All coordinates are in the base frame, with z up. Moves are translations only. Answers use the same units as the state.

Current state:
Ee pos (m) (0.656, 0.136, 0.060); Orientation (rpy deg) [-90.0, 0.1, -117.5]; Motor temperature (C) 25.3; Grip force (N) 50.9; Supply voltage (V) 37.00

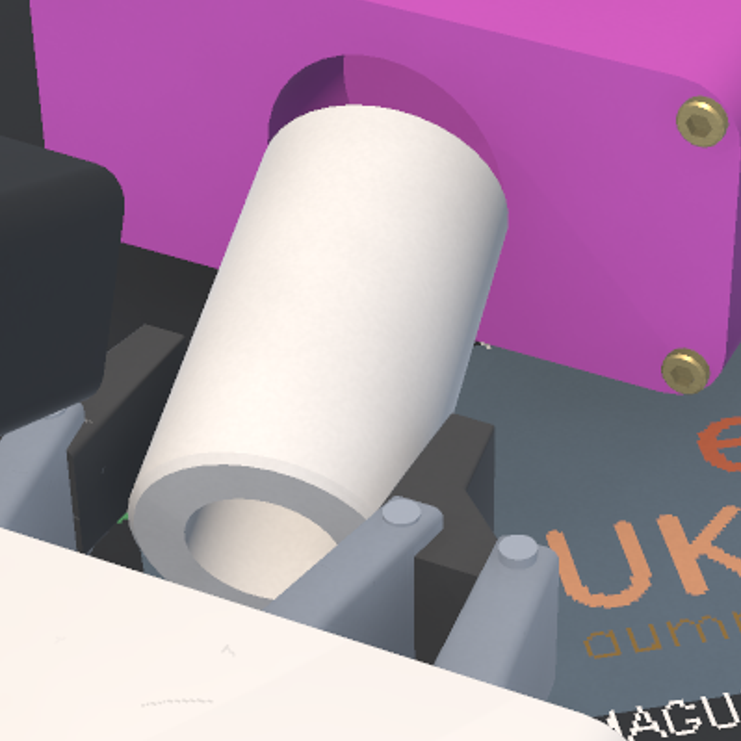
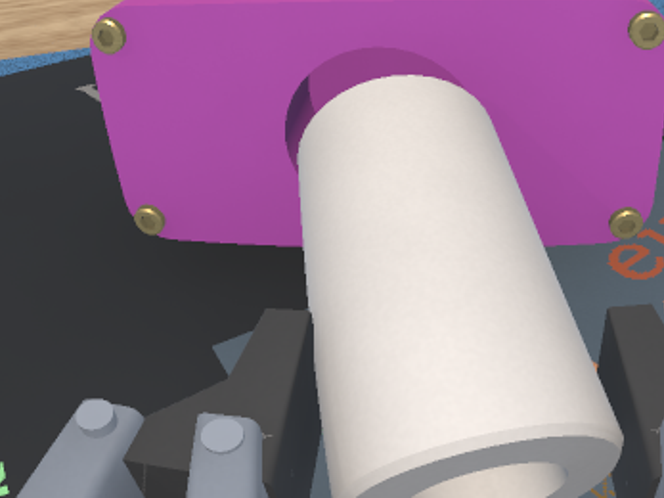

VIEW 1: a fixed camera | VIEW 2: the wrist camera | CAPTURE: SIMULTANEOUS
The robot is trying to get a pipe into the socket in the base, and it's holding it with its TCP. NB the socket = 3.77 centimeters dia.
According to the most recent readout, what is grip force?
50.9 N
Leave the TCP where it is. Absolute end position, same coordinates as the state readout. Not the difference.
(0.656, 0.136, 0.060)
